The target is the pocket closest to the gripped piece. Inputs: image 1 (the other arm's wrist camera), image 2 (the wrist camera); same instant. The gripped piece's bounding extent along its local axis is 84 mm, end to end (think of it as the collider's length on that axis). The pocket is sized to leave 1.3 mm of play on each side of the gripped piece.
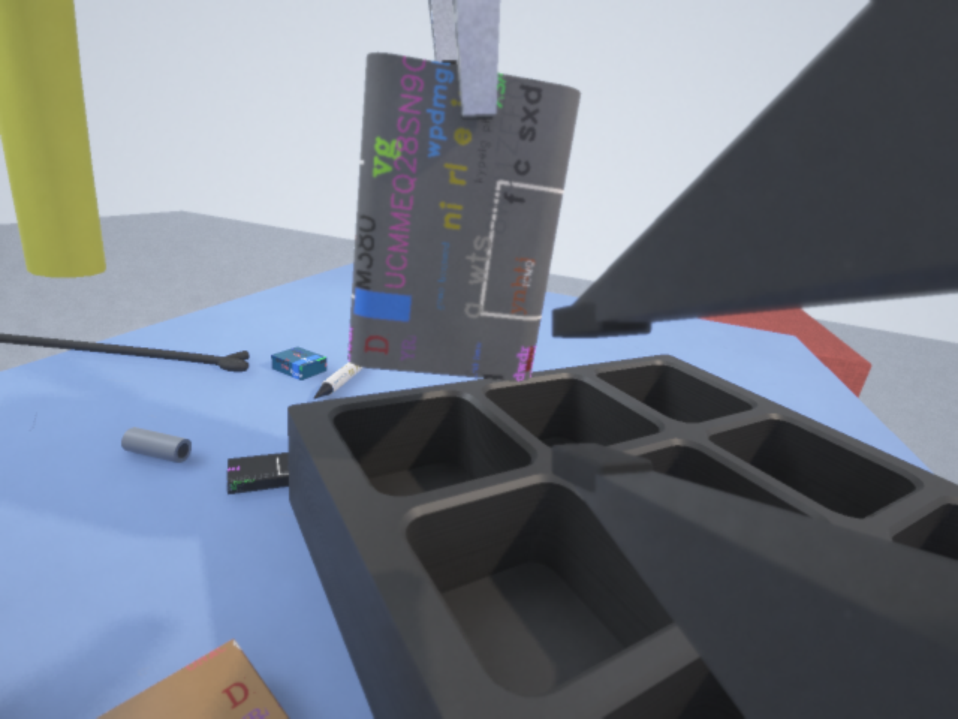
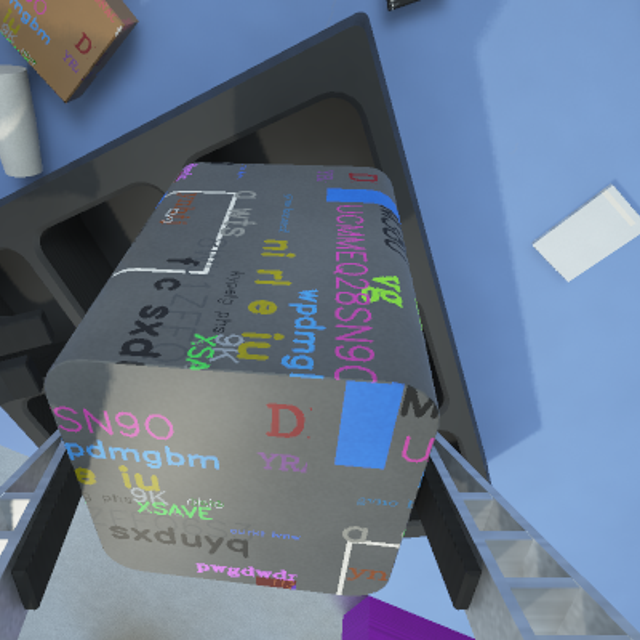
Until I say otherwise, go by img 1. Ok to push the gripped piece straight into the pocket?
No. Swing the gripped piece's rear end 3.7° nearer to the camera, pivoting on its leading end. Twist it 24.5° anticlockwise, as seen from its rear end. Then guide it straight in.
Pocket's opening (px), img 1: [430, 433]
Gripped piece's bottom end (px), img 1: [438, 347]
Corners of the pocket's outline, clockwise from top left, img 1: [327, 409], [461, 389], [542, 458], [383, 498]
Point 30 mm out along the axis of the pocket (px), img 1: [437, 360]
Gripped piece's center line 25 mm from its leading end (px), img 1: [446, 278]
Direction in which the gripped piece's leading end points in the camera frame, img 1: [-0.14, 0.94, 0.30]
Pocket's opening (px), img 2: [292, 220]
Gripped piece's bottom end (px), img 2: [279, 266]
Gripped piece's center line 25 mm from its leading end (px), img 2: [271, 313]
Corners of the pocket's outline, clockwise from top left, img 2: [176, 169], [350, 88], [405, 269], [250, 316]
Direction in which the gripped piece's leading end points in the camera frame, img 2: [0.13, -0.66, 0.74]
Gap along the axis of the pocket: 35 mm
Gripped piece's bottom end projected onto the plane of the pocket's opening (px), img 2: [294, 220]
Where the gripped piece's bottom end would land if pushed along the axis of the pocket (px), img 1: [430, 432]
